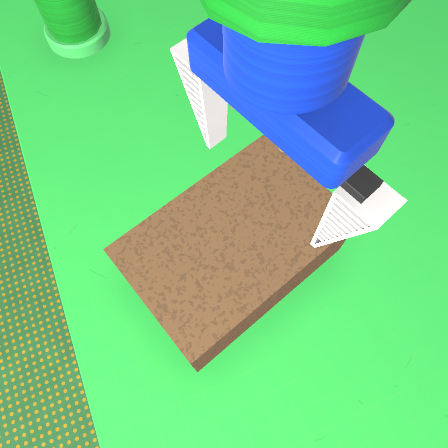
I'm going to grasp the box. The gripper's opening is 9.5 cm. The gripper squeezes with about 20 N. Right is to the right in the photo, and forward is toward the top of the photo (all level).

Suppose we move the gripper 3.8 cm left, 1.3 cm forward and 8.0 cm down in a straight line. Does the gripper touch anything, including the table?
No
